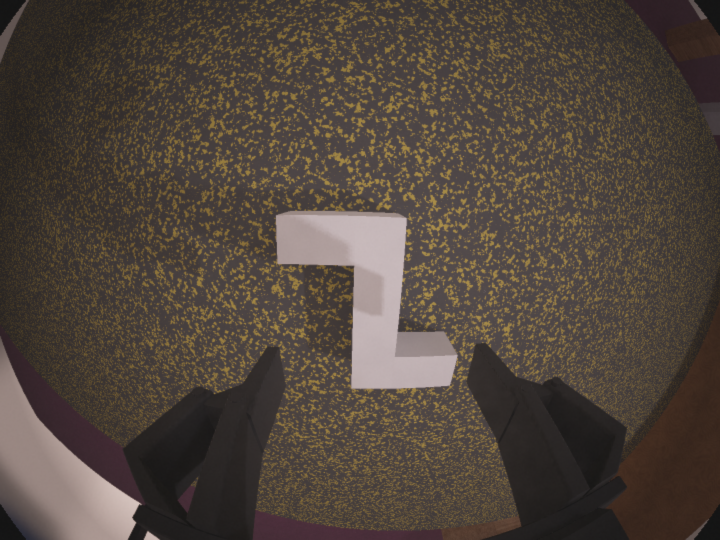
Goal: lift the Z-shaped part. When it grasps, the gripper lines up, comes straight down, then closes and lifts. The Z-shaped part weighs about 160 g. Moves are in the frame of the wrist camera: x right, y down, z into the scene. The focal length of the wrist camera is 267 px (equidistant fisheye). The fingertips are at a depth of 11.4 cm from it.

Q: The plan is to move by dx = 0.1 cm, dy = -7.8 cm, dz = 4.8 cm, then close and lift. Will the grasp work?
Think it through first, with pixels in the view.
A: Open fingertips: (304, 216) and (443, 217)
Their height above the table: 0.8 cm
Way in: a finger hits the Z-shaped part at (286, 242).
Answer: No.

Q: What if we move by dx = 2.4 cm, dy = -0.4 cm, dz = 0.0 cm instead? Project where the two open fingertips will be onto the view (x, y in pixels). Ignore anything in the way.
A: (333, 361) and (512, 350)

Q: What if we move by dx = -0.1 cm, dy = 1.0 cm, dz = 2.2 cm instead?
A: (293, 370) and (452, 367)
